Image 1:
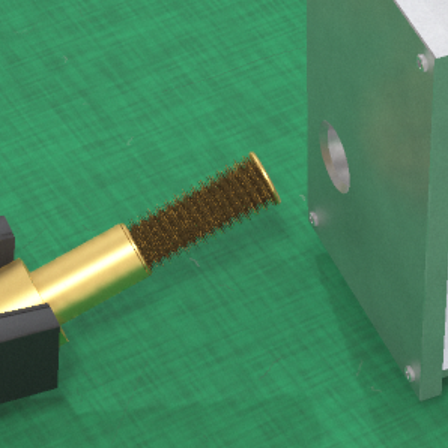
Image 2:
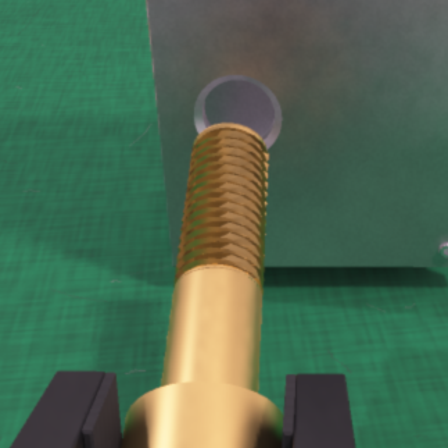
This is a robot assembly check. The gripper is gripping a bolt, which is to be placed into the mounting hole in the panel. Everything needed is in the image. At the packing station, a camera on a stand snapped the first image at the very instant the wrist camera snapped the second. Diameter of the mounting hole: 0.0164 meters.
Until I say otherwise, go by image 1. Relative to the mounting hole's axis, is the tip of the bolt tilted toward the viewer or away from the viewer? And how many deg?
Toward, 12 degrees
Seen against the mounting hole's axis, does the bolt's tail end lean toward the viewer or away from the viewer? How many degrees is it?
Away, 12 degrees
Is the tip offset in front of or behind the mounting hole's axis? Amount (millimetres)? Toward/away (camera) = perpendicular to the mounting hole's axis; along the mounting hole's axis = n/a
0.0 mm
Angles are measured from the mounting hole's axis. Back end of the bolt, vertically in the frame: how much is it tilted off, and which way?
12°, down
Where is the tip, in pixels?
(267, 176)
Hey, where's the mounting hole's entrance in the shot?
(334, 157)
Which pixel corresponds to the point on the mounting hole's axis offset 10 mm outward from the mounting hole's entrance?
(298, 167)
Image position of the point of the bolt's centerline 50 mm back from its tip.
(97, 270)
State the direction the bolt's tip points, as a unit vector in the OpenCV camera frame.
[0.87, -0.49, 0.08]
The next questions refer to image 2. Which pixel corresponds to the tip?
(230, 151)
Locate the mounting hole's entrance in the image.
(238, 117)
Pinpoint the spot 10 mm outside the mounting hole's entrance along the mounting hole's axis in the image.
(234, 134)
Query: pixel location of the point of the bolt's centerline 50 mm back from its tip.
(213, 347)
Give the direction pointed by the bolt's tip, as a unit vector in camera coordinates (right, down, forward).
[-0.04, -0.75, 0.66]
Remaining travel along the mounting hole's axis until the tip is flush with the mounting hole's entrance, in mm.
19.0 mm
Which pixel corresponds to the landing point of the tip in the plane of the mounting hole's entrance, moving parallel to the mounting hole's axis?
(237, 117)
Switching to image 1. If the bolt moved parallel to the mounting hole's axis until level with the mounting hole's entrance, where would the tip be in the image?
(334, 157)
